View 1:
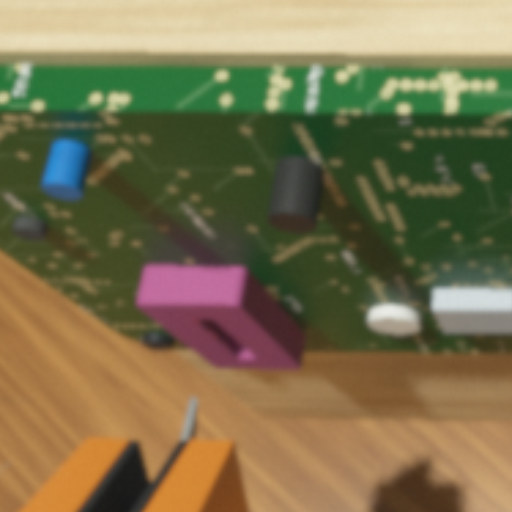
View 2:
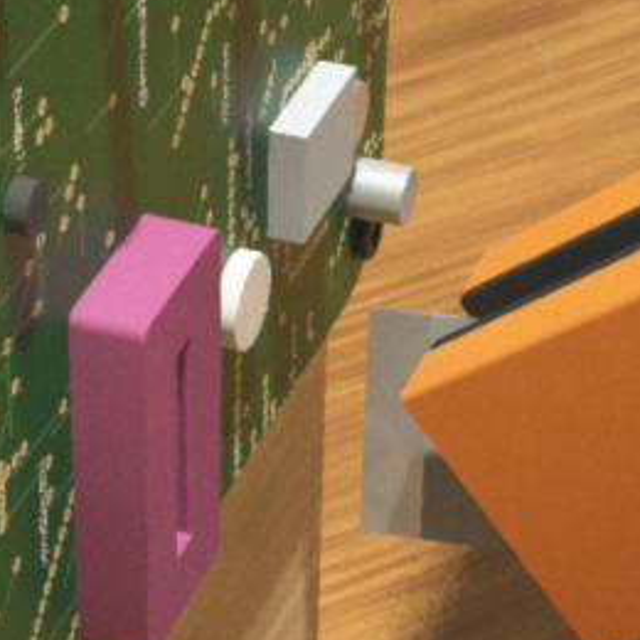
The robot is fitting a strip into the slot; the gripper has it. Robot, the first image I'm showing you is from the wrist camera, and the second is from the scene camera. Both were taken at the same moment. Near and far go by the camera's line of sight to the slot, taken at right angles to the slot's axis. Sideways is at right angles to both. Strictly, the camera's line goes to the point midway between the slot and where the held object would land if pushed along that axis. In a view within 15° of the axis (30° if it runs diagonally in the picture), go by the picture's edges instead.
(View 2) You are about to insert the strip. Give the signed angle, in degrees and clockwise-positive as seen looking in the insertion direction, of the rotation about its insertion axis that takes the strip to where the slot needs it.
-21°

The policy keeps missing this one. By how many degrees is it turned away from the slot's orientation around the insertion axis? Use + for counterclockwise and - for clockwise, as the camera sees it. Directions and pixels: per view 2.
-21°

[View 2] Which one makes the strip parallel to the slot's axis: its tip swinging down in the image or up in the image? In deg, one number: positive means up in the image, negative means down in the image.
+5

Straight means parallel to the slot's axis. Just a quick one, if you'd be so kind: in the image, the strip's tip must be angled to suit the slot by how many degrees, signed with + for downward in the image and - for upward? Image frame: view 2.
-5°

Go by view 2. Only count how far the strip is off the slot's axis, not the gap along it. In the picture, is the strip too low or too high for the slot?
It's too high in the picture.

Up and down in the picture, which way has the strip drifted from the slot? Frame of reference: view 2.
Up

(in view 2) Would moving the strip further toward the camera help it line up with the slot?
No

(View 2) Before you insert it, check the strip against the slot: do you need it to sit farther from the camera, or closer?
Farther

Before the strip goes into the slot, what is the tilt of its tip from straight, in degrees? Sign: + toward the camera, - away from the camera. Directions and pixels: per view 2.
-4°
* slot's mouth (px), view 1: (226, 340)
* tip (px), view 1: (194, 418)
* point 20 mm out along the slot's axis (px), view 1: (199, 490)
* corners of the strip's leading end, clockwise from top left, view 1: (190, 397), (197, 398), (197, 437), (191, 436)
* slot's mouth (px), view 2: (184, 448)
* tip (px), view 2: (366, 419)
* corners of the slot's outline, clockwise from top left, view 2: (190, 339), (190, 534), (179, 552), (178, 357)
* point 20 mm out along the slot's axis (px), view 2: (482, 518)
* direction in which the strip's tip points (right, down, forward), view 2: [-0.93, -0.13, 0.35]
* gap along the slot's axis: 12.1 mm
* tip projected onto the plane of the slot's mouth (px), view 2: (185, 378)
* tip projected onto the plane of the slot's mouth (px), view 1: (211, 326)

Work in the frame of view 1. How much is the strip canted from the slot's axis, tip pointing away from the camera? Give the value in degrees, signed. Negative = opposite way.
+6

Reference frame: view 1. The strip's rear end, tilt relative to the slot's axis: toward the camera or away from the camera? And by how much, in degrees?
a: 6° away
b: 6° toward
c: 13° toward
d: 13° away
b

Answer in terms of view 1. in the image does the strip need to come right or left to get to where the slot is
right

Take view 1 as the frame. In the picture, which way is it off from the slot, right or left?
left
